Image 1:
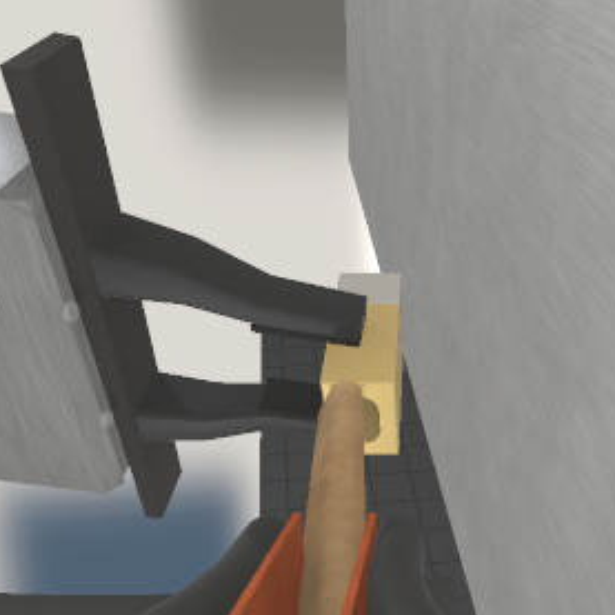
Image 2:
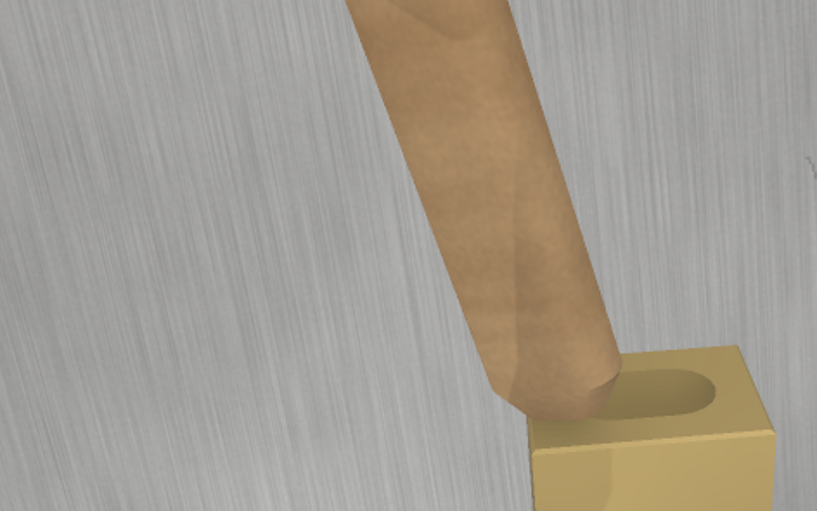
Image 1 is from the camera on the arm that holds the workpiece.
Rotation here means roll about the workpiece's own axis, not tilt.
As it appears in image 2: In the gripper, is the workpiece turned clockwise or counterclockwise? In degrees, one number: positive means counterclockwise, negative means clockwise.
-31

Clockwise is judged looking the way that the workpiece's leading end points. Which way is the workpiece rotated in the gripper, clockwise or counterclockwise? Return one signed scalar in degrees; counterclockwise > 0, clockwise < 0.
-31

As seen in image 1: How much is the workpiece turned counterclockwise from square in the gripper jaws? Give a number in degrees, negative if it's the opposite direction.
-31
